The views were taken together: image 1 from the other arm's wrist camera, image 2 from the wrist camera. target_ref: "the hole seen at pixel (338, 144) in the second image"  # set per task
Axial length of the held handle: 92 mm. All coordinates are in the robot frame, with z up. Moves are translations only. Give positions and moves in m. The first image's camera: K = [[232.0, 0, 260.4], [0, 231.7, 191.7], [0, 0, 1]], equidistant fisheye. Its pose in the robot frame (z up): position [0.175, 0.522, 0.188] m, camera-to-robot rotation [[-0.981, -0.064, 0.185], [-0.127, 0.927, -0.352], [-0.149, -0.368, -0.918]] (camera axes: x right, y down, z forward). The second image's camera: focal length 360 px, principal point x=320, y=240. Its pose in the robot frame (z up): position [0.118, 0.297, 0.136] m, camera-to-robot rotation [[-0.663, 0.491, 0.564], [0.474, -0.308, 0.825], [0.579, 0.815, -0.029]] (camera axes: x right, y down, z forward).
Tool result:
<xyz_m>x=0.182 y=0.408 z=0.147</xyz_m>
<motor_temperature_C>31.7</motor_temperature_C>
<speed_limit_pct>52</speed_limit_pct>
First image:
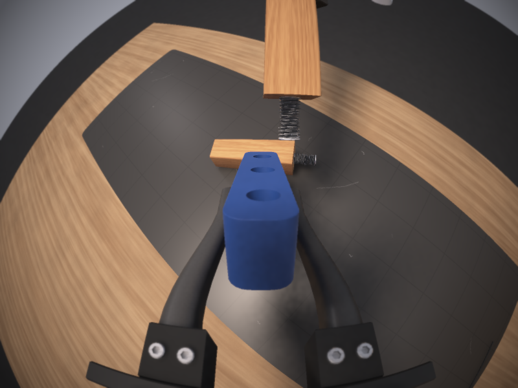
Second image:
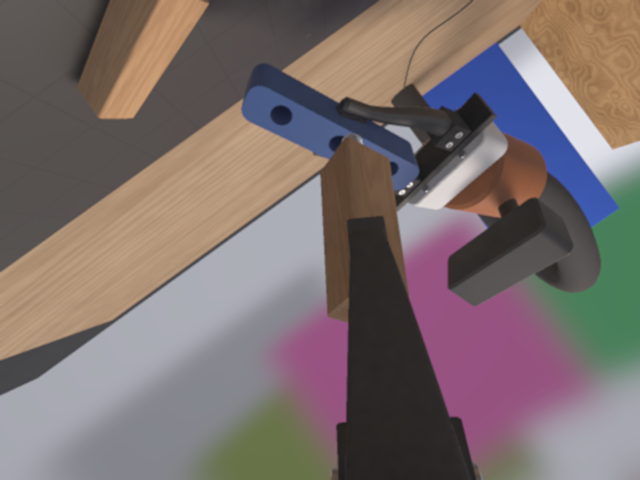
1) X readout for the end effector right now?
0.182

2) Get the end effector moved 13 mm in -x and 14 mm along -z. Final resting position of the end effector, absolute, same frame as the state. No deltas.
x=0.169 y=0.408 z=0.133
